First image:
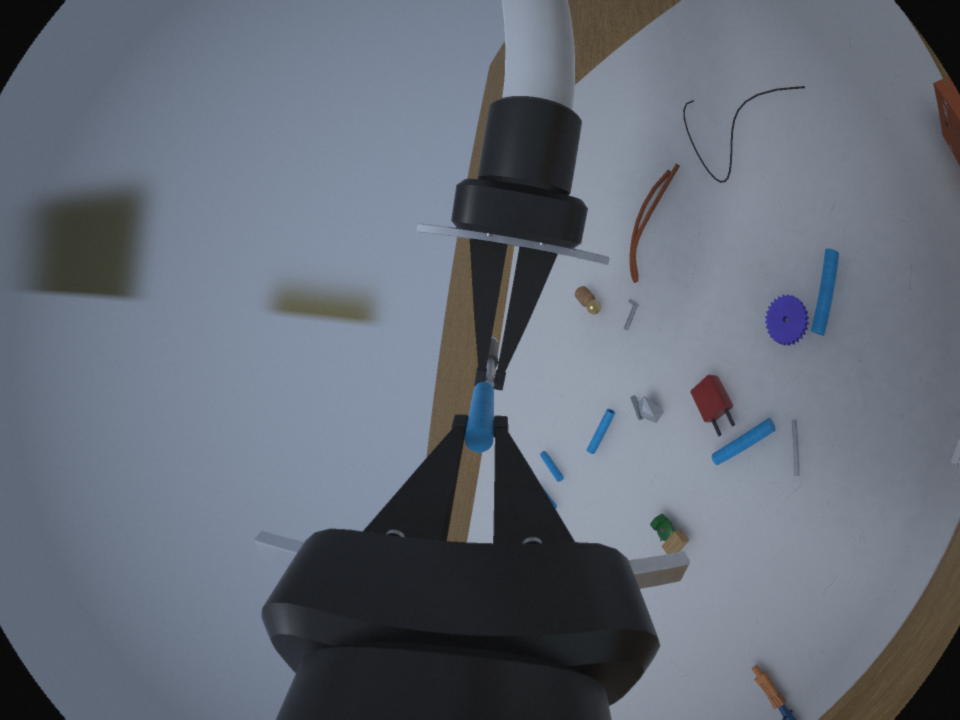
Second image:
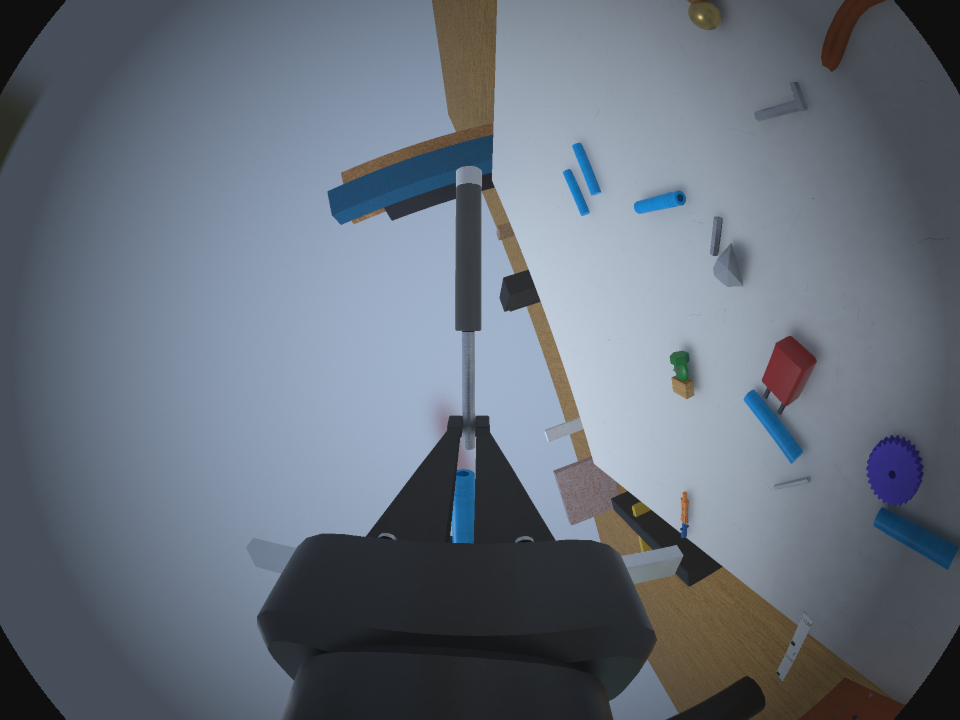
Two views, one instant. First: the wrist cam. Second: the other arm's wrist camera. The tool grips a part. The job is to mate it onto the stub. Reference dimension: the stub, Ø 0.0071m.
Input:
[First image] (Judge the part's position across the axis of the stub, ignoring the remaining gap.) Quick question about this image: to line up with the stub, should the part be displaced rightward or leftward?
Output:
It should be displaced rightward.
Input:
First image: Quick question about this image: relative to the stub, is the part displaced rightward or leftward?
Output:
It's displaced leftward.
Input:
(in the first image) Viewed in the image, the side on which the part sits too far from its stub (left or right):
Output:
Left
